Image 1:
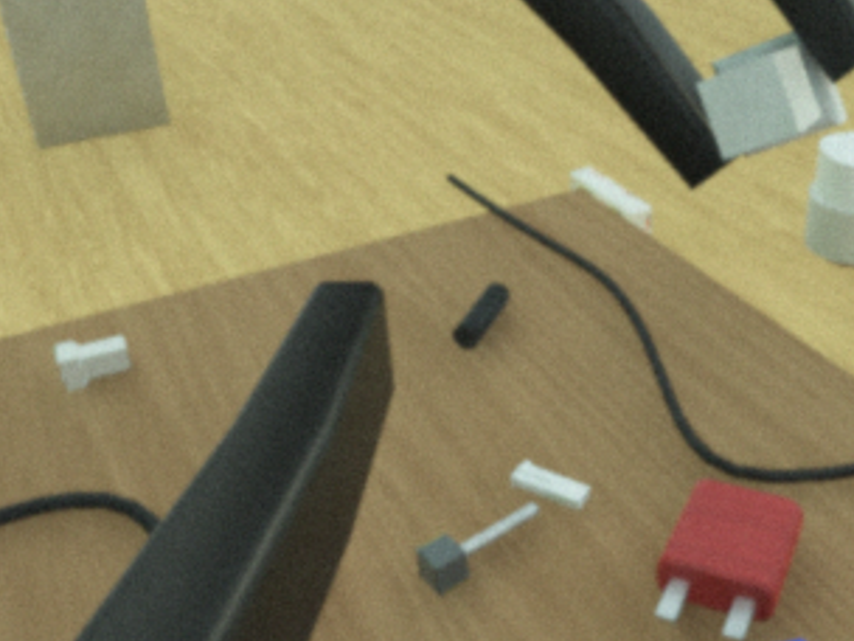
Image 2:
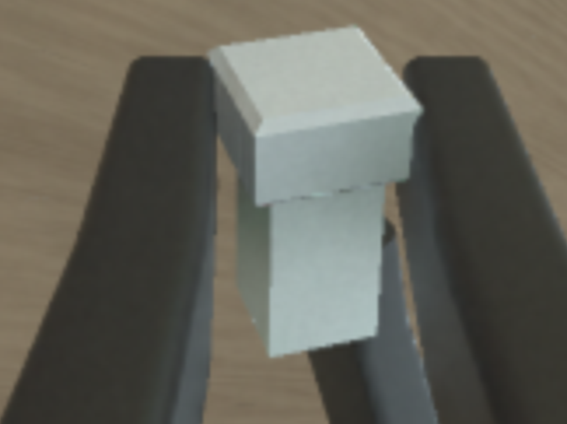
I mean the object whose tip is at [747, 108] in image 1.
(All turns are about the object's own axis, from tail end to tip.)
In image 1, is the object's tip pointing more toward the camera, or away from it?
Toward

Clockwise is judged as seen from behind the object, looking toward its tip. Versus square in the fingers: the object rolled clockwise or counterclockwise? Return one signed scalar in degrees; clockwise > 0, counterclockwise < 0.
-17

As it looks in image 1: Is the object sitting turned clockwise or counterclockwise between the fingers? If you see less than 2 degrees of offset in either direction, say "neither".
Clockwise
